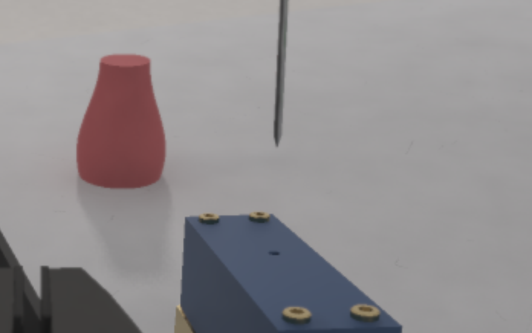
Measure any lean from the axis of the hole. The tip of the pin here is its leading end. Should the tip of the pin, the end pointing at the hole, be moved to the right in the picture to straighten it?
No

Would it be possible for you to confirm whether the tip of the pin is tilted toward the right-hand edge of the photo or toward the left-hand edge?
It is tilted toward the right-hand edge.

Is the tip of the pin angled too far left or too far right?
Too far right

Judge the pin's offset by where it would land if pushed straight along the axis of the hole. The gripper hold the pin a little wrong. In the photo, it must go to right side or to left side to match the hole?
Right side
